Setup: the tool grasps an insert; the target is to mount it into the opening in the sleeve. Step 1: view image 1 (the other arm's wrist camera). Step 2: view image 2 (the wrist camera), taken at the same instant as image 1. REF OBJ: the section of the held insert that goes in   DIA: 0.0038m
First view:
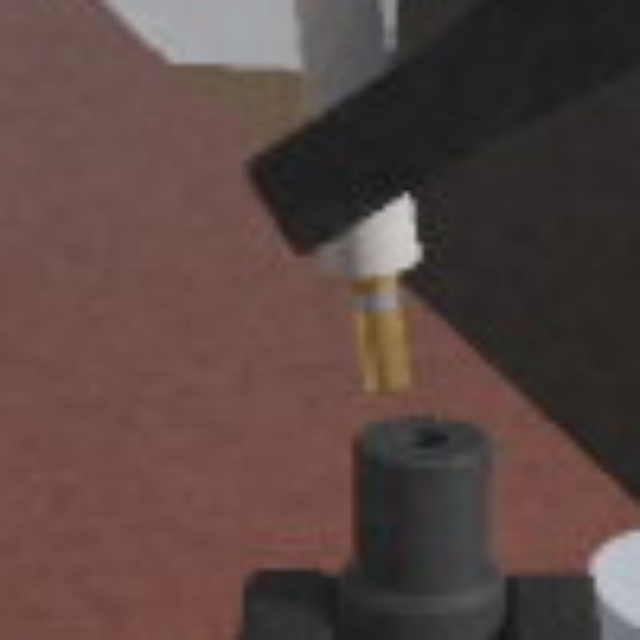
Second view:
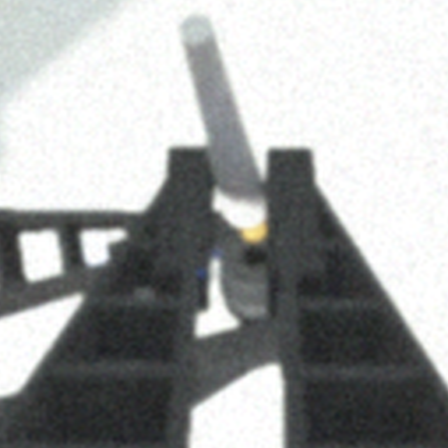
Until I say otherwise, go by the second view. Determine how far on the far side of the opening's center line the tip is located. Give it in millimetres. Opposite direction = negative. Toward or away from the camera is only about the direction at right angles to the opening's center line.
3

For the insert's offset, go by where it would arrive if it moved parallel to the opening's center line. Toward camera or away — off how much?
3 mm away from the camera.

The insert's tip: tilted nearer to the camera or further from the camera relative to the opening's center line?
Nearer
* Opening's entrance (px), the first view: (422, 438)
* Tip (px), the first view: (386, 384)
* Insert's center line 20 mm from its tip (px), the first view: (356, 146)
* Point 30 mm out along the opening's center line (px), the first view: (424, 70)
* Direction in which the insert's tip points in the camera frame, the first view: [0.10, 0.89, 0.45]
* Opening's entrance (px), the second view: (253, 255)
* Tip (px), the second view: (254, 230)
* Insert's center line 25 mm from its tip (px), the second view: (234, 163)
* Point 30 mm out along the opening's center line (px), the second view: (247, 196)
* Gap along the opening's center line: 4 mm
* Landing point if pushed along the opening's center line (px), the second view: (255, 238)
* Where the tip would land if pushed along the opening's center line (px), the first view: (386, 434)
